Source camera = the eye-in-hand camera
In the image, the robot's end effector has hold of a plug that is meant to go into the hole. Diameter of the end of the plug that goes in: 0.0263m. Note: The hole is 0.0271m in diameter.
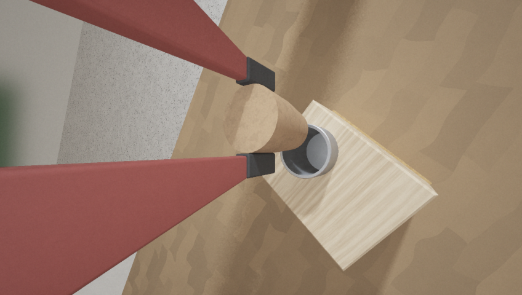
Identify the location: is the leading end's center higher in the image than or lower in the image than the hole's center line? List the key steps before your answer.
Leading end at (289, 130), hole at (303, 151)
Gap along the axis ≈ 5.6 mm
Pushed straight in, it lands at (294, 131)
Its miss has a component of 18.5 px up in the image
Scale that way ≈ 1.78 px/mm
Offset = 18.5 / 1.78 = 10.4 mm
So: higher

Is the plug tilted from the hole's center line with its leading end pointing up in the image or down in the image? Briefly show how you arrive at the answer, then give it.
Leading end at (289, 130)
30 mm back along its center line: (257, 120)
If it were straight, that would be at (257, 123)
The difference has a component of 3.0 px up in the image
At about 2.36 px/mm, that's 3.0 / 2.36 = 1.3 mm
Its rear end leans asin(1.3 / 30) = 2° that way, so its leading end points down in the image
So: down

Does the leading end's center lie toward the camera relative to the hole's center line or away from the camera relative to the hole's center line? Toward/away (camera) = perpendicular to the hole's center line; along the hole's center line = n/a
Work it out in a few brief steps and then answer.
Leading end at (289, 130), hole at (303, 151)
Gap along the axis ≈ 5.6 mm
Pushed straight in, it lands at (294, 131)
Its miss has a component of 11.5 px away from the camera
Scale that way ≈ 1.63 px/mm
Offset = 11.5 / 1.63 = 7.1 mm
So: away

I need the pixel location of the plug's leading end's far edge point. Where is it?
(273, 129)

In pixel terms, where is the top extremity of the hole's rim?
(306, 126)

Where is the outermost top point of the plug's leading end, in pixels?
(292, 111)

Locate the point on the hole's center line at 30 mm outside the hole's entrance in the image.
(275, 150)

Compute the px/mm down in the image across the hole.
1.8

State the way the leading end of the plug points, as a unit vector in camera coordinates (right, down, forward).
[0.56, 0.07, 0.83]

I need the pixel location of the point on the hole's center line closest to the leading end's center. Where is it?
(299, 151)
